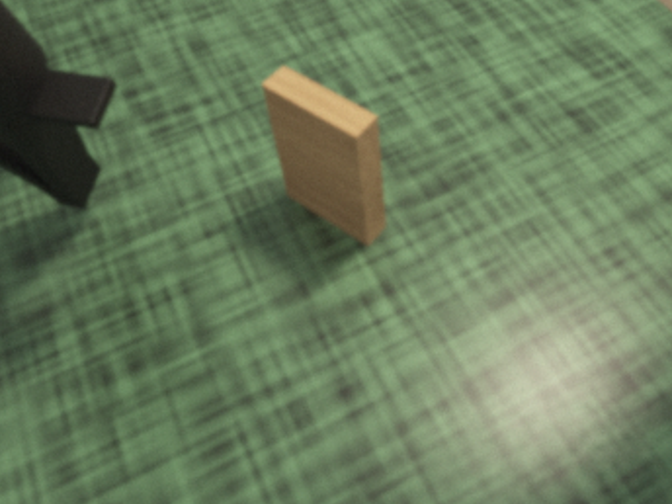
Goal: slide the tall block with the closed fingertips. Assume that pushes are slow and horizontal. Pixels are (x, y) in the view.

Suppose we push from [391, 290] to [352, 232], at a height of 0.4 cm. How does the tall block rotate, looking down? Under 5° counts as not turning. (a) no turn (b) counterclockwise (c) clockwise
b
